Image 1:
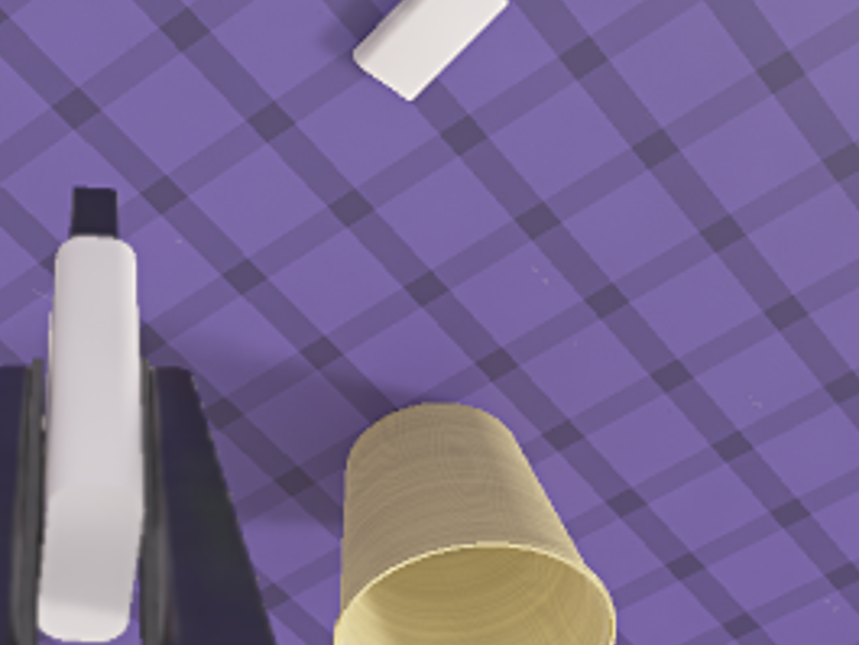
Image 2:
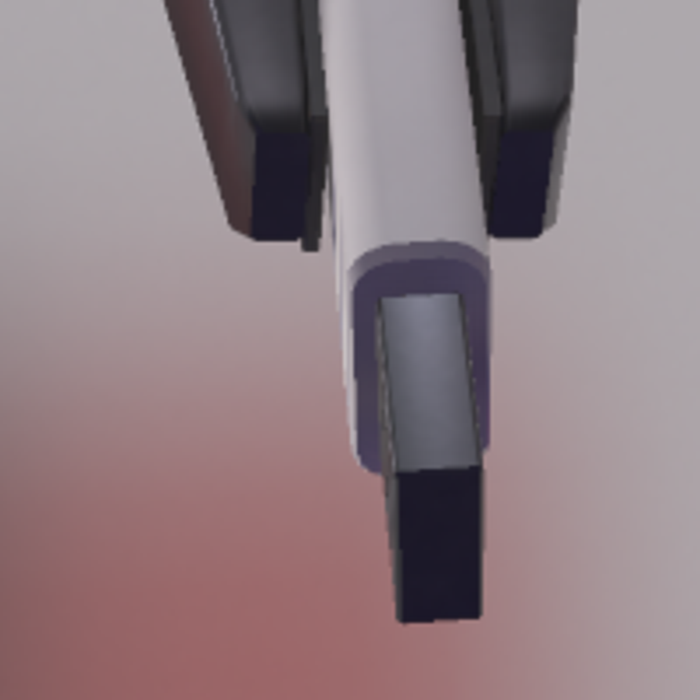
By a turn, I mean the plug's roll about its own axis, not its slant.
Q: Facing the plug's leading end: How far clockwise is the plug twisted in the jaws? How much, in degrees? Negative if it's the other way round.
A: -5
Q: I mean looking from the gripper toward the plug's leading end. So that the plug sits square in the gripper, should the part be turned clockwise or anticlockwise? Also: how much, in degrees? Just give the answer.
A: 5 degrees anticlockwise
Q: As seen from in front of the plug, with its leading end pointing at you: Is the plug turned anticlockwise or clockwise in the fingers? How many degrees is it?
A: 5 degrees anticlockwise
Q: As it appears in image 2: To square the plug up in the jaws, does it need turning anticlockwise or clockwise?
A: clockwise
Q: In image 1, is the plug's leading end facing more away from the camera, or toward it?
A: away
